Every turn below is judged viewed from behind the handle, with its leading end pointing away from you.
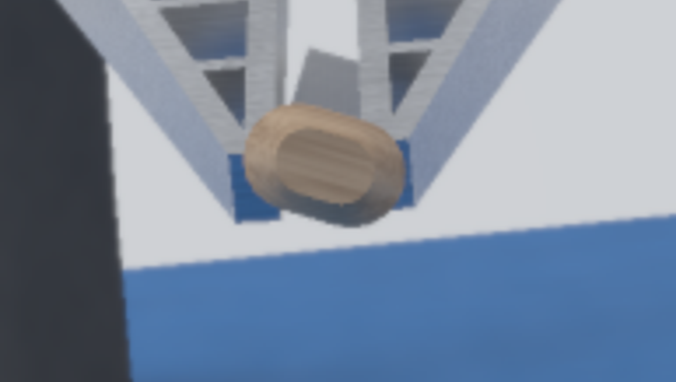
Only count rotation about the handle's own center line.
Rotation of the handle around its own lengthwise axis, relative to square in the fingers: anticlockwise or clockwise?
anticlockwise
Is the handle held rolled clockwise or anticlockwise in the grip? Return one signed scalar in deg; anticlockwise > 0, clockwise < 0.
22
